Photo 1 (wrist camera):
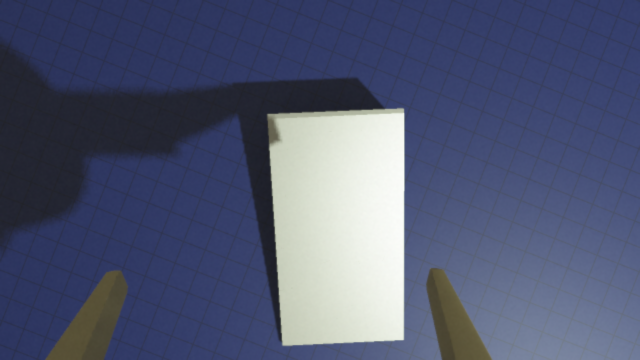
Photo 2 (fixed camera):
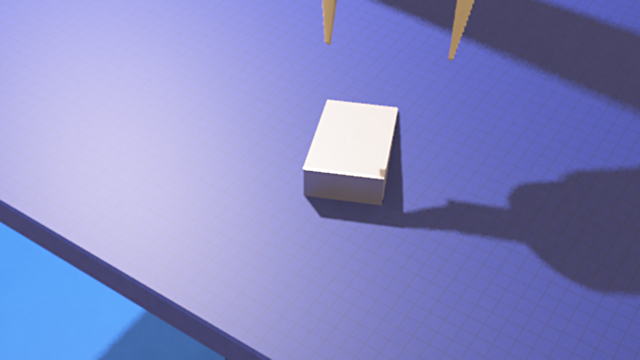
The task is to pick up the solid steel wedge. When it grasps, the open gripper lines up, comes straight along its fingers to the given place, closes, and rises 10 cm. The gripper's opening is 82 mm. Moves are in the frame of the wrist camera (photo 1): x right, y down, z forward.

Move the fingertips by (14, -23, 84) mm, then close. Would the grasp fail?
No.
